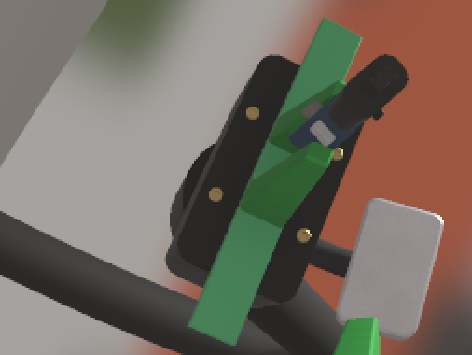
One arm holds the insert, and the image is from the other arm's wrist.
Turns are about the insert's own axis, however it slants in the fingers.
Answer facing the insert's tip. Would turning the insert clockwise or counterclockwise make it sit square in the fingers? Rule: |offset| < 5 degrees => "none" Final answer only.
Counterclockwise

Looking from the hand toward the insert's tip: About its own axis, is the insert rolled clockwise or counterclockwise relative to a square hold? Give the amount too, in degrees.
Counterclockwise, 24 degrees

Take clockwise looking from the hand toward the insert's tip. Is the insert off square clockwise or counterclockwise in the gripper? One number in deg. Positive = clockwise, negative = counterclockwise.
-24
